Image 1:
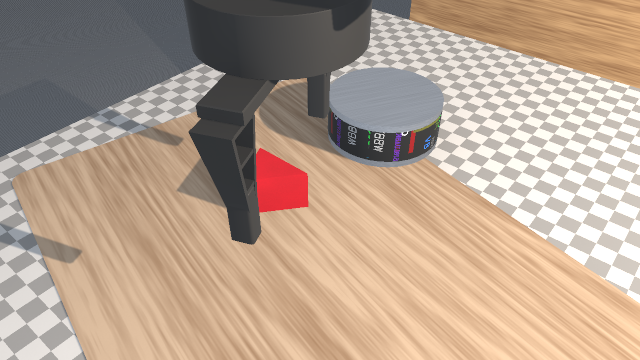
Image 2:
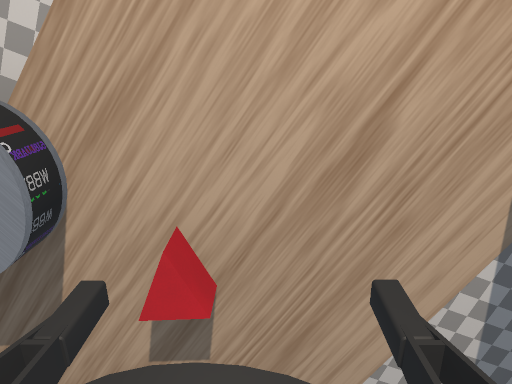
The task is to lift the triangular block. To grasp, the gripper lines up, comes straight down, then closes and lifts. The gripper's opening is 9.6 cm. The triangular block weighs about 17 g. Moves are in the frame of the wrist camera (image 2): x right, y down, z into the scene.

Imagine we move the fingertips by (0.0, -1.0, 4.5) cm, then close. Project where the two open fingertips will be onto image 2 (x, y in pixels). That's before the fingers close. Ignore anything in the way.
(146, 246) and (341, 245)

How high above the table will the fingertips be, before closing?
1.7 cm

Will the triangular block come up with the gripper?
No

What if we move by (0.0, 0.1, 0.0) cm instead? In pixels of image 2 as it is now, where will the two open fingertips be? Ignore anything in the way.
(108, 294) and (370, 293)

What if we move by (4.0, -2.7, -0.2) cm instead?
(216, 221) and (484, 219)
